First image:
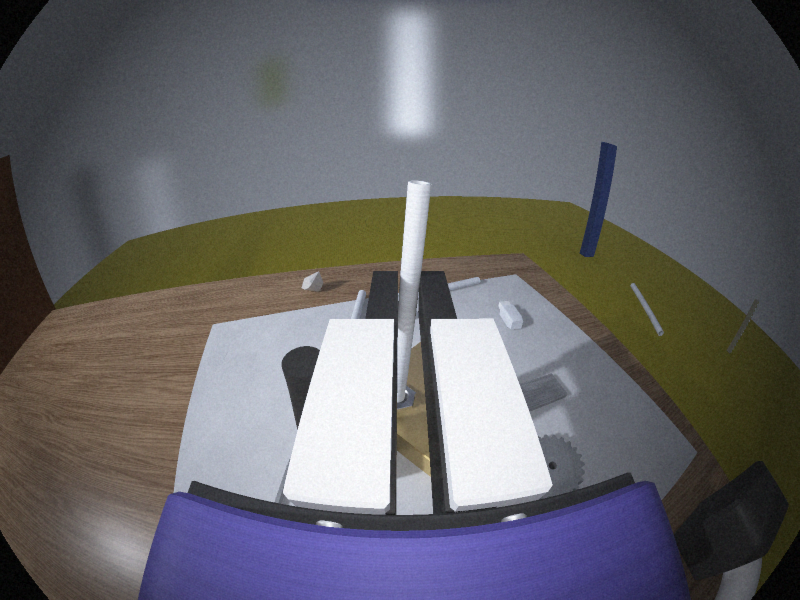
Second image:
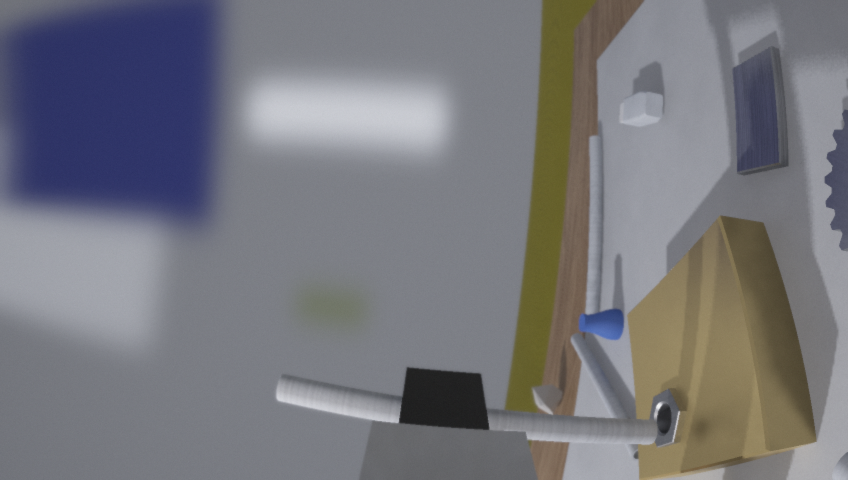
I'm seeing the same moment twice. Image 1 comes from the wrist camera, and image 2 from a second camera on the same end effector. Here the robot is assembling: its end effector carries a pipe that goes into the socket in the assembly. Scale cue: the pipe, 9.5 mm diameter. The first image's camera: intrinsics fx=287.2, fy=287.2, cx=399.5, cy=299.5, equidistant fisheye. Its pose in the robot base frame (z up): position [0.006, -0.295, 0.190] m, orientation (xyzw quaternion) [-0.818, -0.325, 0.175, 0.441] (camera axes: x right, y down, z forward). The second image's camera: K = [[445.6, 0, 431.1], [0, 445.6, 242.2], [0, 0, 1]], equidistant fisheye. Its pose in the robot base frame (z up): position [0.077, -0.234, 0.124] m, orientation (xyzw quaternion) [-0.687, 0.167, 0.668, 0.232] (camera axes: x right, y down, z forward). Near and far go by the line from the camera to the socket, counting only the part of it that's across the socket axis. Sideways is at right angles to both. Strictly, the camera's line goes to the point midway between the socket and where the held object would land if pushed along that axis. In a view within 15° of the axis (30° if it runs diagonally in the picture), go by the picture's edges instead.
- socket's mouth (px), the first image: (399, 395)
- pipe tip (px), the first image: (397, 396)
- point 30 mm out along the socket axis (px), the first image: (399, 367)
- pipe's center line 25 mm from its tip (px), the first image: (400, 372)
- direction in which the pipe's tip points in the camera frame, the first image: [-0.07, 0.83, 0.55]
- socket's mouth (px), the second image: (662, 418)
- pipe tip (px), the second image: (650, 431)
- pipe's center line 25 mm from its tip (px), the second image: (592, 430)
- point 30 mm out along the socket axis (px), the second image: (594, 420)
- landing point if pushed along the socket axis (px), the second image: (668, 430)
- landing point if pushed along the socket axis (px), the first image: (397, 403)
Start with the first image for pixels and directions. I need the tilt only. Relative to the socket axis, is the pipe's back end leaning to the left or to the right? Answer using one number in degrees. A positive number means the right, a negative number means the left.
4
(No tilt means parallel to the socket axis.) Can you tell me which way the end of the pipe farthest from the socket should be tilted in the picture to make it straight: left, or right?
Left
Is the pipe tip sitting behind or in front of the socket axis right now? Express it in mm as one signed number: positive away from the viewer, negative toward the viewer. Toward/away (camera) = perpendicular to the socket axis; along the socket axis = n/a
-7.1
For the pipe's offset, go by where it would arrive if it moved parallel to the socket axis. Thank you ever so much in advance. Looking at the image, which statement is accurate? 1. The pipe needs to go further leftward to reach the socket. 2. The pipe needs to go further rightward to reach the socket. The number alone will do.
2
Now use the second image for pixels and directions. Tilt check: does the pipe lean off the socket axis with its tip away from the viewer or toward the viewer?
away
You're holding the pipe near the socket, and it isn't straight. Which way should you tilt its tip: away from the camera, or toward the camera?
toward
